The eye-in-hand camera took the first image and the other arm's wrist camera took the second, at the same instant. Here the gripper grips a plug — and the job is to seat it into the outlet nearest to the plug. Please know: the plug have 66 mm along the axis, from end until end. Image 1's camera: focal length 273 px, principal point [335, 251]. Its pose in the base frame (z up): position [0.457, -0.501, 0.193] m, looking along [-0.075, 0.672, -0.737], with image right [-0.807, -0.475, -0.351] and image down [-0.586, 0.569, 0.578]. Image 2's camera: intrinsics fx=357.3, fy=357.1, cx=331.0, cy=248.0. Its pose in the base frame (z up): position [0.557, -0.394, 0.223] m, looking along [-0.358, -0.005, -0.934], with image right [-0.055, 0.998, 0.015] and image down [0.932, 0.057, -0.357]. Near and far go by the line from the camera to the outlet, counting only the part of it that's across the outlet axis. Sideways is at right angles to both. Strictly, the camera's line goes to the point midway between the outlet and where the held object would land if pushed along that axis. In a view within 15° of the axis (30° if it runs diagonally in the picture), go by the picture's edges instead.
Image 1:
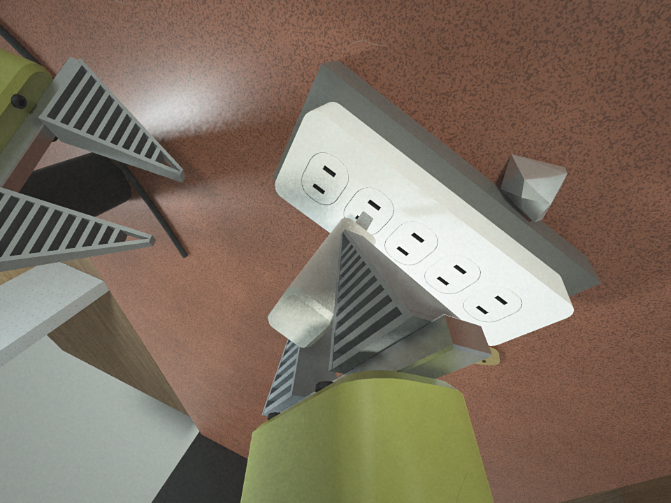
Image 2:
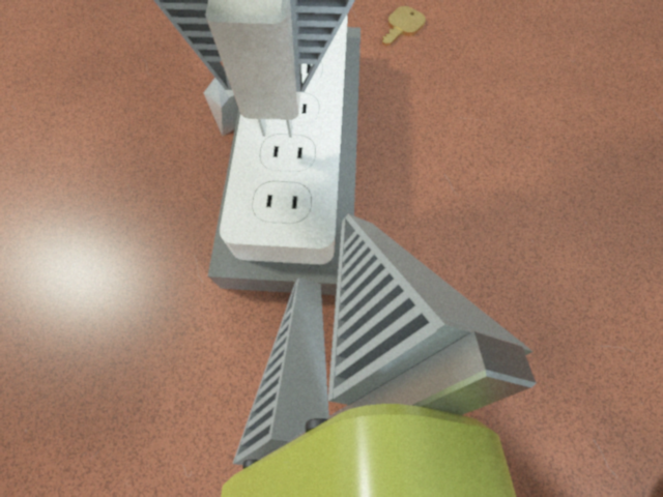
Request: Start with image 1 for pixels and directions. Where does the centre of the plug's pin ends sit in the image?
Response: [360, 224]
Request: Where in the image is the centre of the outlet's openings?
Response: [367, 213]
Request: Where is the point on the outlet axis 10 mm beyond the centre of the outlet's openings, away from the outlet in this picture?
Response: [362, 222]
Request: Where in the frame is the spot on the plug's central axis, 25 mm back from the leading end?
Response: [343, 251]
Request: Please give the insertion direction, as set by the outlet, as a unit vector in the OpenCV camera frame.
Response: [0.35, -0.58, 0.74]
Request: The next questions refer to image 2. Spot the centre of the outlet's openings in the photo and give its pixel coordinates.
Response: [287, 152]
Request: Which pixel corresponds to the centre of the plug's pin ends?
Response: [278, 132]
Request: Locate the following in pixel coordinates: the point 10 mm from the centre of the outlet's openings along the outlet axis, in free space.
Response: [285, 140]
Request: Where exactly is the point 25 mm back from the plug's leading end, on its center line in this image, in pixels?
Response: [269, 94]
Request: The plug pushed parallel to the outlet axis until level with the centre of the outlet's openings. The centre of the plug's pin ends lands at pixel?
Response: [282, 153]
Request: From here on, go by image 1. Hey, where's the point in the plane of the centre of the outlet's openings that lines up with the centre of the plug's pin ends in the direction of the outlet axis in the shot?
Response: [369, 208]
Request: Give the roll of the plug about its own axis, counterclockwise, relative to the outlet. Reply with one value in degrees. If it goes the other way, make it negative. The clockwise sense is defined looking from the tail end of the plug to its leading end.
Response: +1
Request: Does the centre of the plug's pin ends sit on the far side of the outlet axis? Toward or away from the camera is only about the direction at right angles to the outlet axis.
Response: no
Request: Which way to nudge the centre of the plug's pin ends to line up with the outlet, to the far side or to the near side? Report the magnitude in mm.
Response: 3.1 mm to the far side
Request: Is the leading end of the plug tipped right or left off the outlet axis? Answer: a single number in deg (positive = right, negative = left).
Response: +2
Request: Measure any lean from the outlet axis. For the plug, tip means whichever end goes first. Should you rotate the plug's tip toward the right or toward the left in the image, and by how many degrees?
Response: Toward the left, 2°
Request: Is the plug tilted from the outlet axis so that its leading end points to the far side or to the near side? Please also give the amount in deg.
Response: 1° to the far side
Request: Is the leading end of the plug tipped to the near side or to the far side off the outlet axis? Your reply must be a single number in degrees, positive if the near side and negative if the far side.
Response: -1
